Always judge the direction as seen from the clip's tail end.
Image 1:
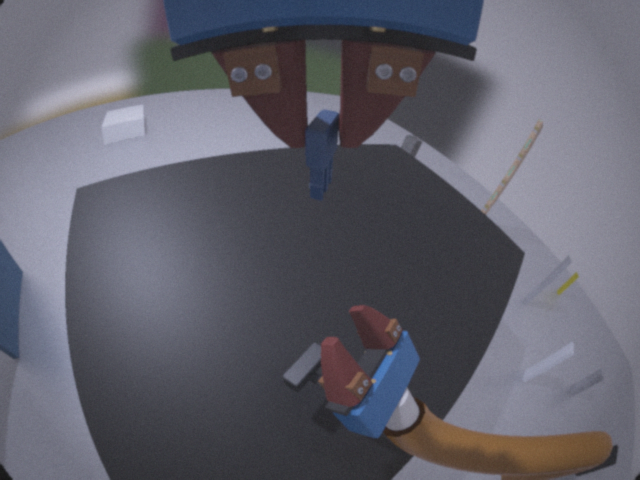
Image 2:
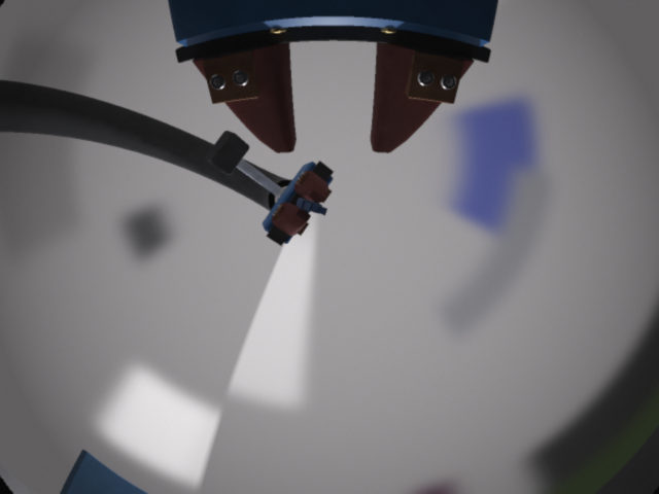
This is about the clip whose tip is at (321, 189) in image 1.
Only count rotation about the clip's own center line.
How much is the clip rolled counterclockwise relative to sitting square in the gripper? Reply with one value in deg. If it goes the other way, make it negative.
-19
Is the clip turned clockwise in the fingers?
yes
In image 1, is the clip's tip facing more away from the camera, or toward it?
away
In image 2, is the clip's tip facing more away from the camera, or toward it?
toward
